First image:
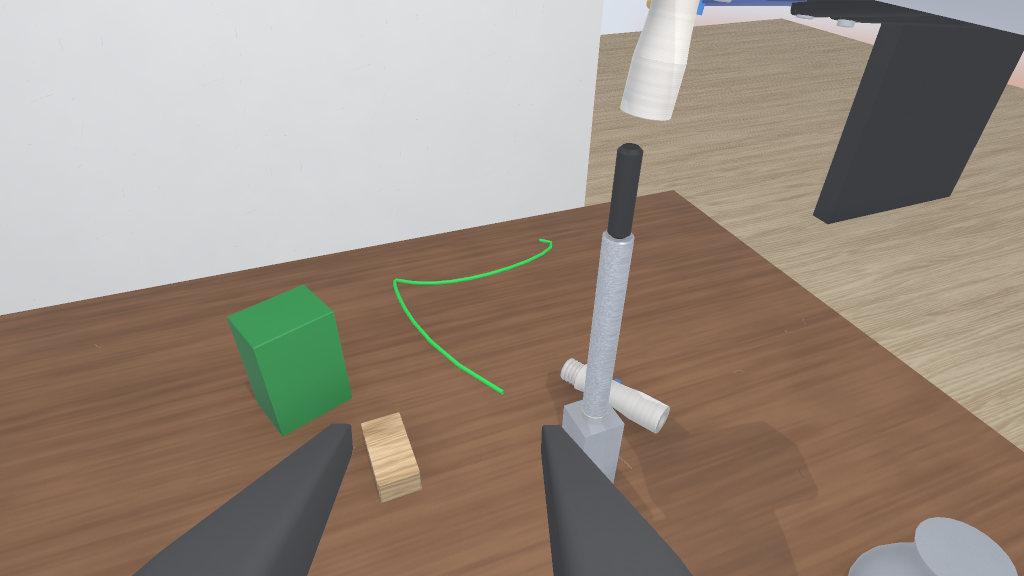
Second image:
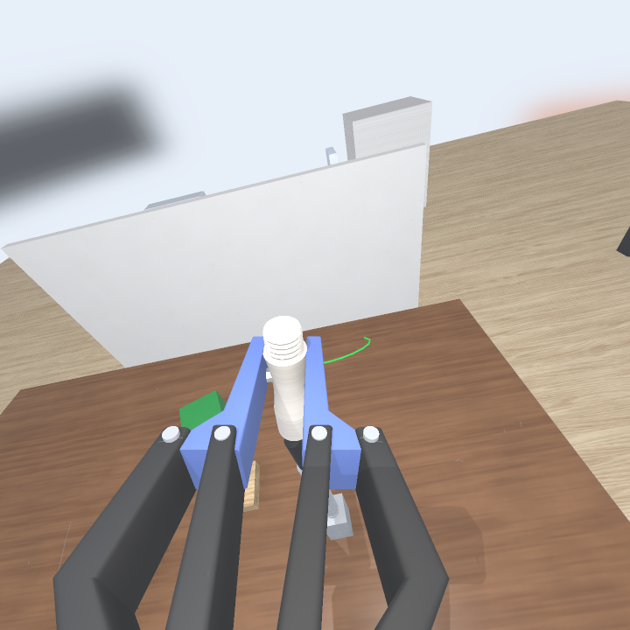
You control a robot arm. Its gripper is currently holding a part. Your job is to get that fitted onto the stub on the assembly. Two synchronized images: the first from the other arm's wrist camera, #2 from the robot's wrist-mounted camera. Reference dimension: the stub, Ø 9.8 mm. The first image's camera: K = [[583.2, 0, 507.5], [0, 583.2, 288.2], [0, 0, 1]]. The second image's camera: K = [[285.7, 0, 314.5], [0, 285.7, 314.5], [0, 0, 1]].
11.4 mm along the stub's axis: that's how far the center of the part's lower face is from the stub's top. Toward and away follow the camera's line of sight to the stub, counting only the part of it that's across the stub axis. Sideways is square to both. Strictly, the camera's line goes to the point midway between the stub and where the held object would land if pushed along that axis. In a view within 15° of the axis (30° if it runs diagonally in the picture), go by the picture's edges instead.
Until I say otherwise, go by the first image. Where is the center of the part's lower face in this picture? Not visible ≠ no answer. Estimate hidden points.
(645, 113)
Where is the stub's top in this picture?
(630, 146)
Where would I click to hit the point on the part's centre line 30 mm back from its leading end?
(668, 25)
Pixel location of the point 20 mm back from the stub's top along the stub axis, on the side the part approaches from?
(638, 92)
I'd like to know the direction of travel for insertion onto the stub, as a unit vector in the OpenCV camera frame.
[-0.01, 0.81, 0.59]
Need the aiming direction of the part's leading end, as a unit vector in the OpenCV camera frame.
[-0.15, 0.85, 0.50]
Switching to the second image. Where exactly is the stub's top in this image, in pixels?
(291, 438)
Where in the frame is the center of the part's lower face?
(295, 424)
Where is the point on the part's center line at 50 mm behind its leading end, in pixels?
(287, 364)
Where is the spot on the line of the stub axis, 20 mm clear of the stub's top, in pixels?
(281, 421)
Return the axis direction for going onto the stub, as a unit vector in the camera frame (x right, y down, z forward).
[0.20, 0.73, 0.66]
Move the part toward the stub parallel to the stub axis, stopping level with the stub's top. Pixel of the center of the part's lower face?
(299, 434)
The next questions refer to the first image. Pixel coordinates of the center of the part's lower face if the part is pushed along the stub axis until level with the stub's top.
(640, 143)
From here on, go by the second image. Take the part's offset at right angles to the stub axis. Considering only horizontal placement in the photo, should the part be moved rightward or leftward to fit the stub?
It should be moved leftward.
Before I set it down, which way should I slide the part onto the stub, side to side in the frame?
Left
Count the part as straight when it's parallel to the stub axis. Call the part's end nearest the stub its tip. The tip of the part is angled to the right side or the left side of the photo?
It is angled to the left side.
